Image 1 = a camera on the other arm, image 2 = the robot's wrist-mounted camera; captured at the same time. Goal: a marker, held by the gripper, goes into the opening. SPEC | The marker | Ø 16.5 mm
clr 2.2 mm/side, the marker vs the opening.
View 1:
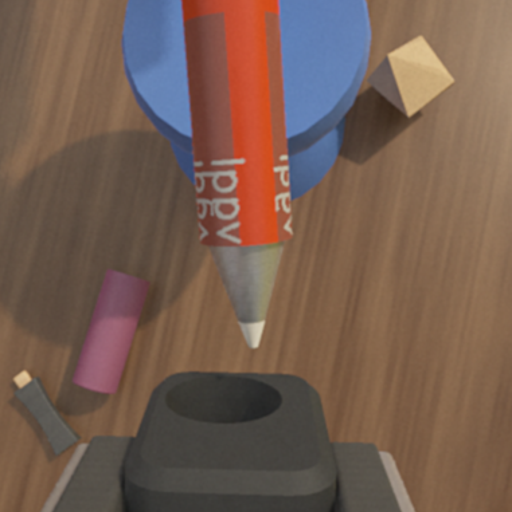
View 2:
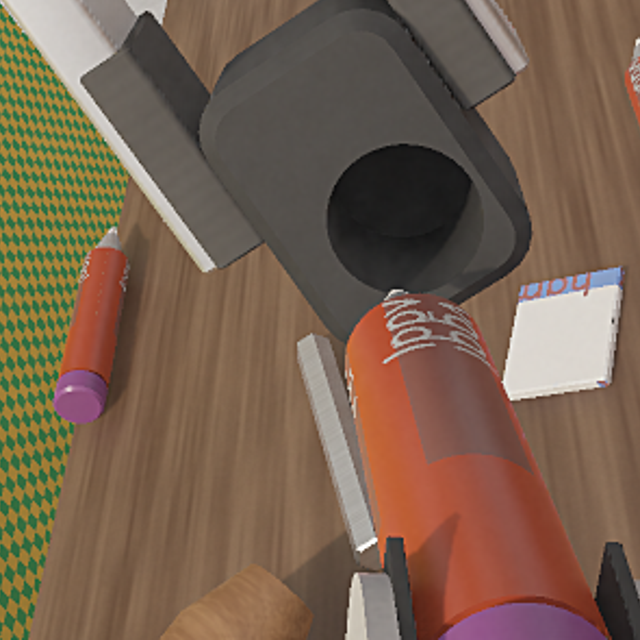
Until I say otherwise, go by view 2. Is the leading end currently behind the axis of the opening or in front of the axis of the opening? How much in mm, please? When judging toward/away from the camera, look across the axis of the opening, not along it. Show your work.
View 2: leading end at (396, 295), opening at (404, 220)
View 1: leading end at (253, 346), opening at (223, 397)
Let g be the gap along the axis, d the offset away from view 2's camera, and s the offset to the right in view 2
s ≈ -1.7 mm
In view 2 it looks 9.4 mm out along the axis: 0.33 g + 0.95 d + 0.01 s = 9.4
In view 1 it looks 9.3 mm out along the axis: 0.92 g + 0.33 d + 0.22 s = 9.3
Solving: g = 8.0 mm, d = 7.2 mm
Final answer: behind, 7.2 mm
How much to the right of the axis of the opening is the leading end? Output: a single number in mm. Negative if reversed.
-1.7
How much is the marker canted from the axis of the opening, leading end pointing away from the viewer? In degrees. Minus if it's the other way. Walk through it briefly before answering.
If it were straight, the marker would be seen about 22° from end-on
It's seen about 23° from end-on
Its back end leans 23 - 22 = 1° away from the viewer, so its leading end points toward the viewer
Final answer: -1
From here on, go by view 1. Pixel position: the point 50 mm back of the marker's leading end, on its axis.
(234, 66)
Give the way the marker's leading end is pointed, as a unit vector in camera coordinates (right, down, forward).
[0.07, 0.98, 0.17]
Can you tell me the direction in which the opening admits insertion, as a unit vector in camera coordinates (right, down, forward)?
[-0.01, 0.97, 0.23]
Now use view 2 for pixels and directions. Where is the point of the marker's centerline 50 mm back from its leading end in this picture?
(456, 495)
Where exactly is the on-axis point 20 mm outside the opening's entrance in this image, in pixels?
(408, 275)
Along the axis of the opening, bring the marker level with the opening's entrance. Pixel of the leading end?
(395, 272)
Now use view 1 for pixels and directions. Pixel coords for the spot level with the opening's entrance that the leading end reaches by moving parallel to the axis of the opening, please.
(252, 386)
